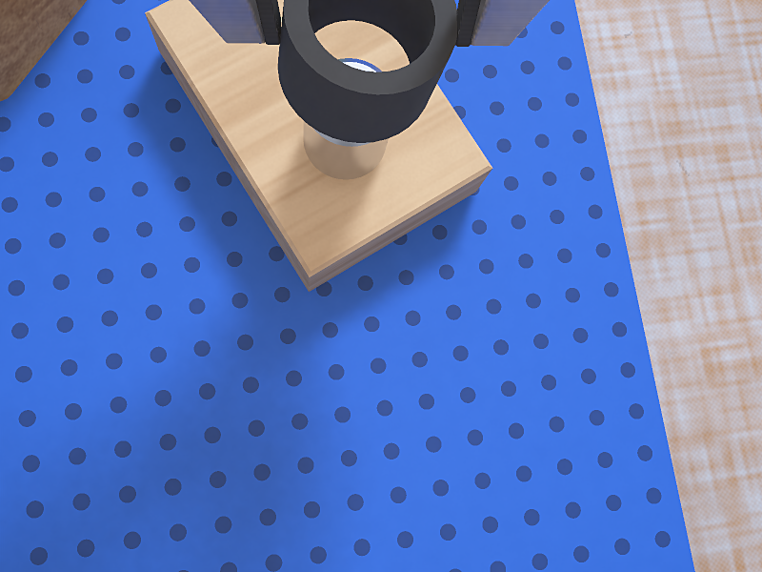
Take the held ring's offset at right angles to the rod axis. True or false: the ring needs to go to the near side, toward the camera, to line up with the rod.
False

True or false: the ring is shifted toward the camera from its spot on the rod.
True

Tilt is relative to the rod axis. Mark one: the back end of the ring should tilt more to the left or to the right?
left

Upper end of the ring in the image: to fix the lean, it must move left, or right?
left

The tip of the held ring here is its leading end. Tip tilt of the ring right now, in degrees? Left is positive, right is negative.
+4°

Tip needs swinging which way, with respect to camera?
Away from the camera.

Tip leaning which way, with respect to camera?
Toward the camera.

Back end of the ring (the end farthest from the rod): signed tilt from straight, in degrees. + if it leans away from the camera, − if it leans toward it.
4°
